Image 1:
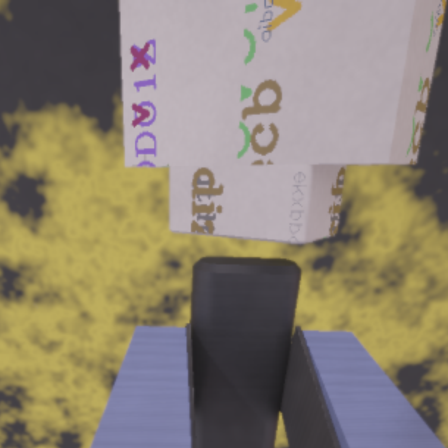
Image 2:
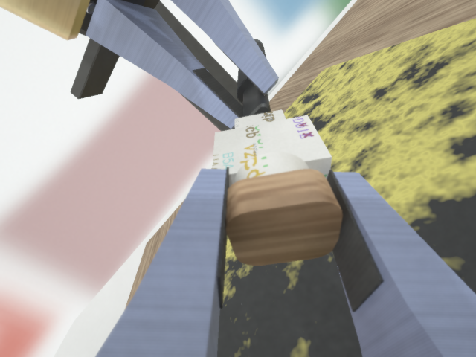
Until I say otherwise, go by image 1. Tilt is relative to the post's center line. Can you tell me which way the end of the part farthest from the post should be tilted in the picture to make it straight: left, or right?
Right

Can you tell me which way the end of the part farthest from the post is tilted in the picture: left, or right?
Left

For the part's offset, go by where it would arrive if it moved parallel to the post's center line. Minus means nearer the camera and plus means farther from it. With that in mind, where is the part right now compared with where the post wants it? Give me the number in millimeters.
+2.3 mm

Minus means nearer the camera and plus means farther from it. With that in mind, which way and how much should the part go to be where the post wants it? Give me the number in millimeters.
-2.3 mm

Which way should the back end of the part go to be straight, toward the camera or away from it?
Toward the camera, by 3°.

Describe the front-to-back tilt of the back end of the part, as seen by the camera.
Leaning away from the camera

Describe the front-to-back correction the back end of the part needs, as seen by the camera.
Leaning toward the camera
